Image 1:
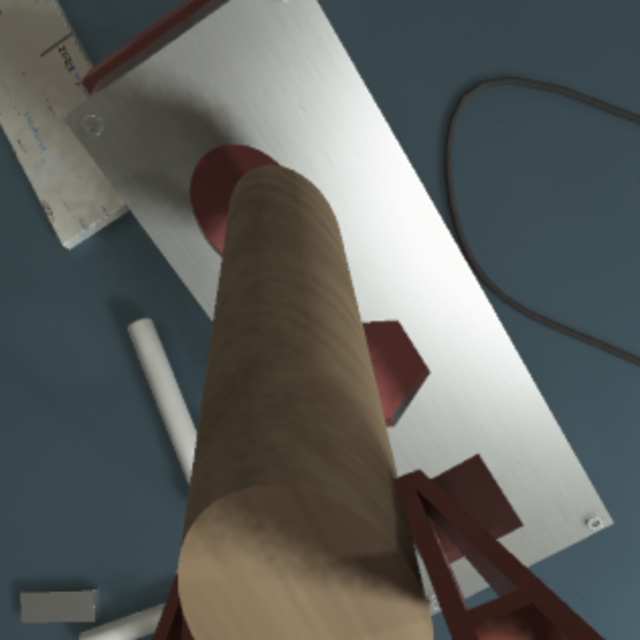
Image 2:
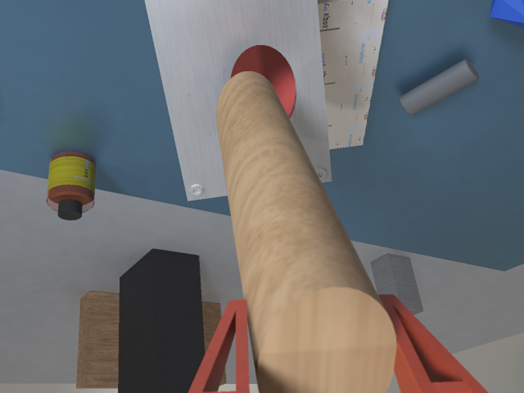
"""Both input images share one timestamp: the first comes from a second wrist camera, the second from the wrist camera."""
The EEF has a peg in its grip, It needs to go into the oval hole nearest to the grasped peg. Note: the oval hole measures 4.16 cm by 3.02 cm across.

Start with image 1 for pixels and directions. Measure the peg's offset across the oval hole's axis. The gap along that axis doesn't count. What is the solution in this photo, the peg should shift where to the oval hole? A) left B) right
A

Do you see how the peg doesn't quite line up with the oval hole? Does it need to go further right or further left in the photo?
It needs to go further left.

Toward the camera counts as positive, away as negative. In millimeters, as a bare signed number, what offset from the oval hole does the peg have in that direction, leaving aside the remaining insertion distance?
2.2

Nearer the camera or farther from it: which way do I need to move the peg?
Farther from it.

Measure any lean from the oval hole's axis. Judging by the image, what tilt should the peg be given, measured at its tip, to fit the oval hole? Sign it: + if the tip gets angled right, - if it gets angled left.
-5°

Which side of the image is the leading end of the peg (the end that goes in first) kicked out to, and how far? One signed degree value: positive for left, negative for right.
-5°

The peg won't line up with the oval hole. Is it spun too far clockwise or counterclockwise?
It's spun 7° too far clockwise.

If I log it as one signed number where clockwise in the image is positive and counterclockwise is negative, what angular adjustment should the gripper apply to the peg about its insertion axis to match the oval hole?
-7°
